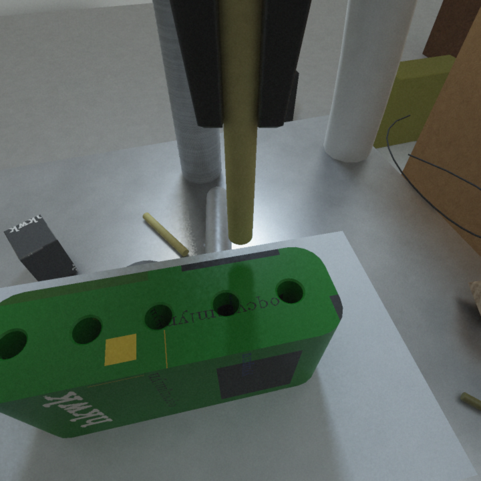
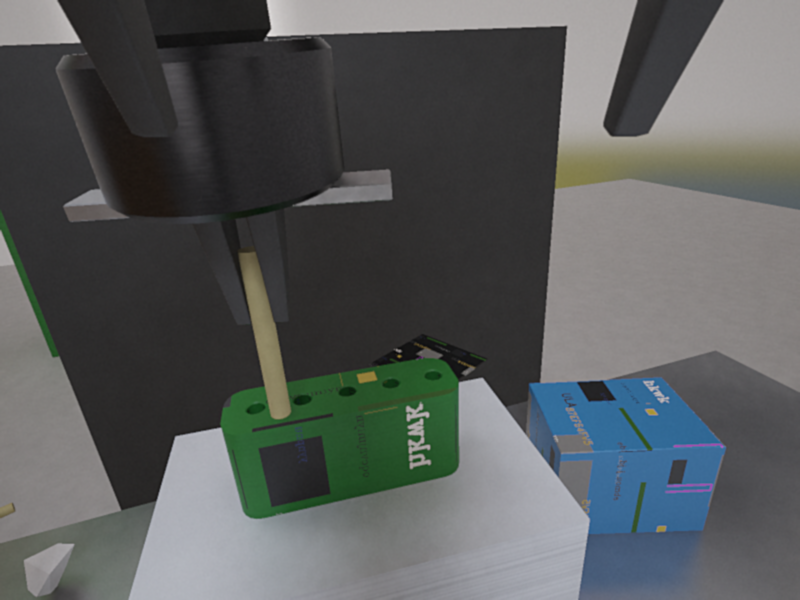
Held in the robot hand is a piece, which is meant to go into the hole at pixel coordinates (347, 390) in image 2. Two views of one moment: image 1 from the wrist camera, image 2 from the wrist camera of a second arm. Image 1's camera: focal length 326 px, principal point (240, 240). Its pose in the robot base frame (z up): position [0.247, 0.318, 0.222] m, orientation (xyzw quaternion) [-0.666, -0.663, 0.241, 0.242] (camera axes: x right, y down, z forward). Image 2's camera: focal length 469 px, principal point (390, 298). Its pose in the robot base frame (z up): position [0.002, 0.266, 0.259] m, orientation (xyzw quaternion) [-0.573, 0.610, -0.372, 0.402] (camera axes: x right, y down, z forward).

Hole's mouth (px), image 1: (158, 315)
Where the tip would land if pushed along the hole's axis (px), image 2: (284, 428)
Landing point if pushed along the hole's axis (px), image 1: (240, 251)
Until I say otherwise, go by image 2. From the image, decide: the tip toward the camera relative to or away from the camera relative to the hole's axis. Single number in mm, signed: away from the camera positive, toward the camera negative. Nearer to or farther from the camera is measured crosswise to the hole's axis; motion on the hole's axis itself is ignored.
-20
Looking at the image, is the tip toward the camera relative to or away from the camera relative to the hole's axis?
Toward
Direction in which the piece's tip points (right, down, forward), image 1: [0.00, 0.64, 0.77]
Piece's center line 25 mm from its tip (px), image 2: (271, 363)
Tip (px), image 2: (280, 412)
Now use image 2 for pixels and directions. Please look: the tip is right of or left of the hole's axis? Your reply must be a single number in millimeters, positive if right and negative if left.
-32
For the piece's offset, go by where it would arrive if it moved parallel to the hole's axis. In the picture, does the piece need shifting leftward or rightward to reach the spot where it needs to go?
It needs shifting rightward.
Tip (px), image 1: (240, 235)
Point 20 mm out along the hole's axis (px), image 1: (143, 282)
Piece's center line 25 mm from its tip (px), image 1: (240, 180)
